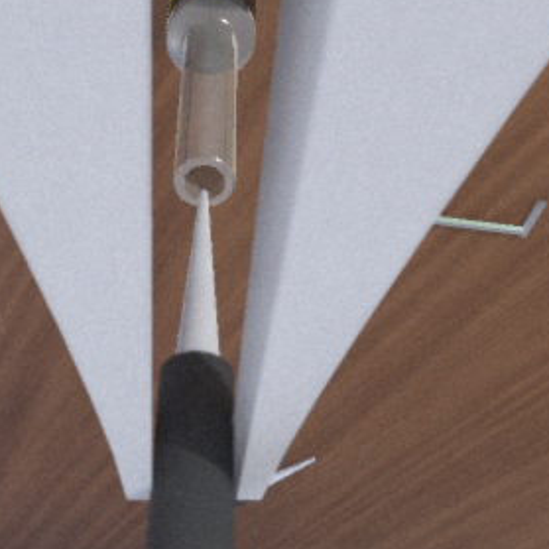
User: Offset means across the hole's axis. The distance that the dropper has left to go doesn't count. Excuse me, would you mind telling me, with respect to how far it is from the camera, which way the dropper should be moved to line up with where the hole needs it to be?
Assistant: Farther from the camera
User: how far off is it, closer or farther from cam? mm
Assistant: closer, 2.7 mm
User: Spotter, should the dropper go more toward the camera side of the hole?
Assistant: No
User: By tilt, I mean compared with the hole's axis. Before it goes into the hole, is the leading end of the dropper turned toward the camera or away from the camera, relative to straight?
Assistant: away
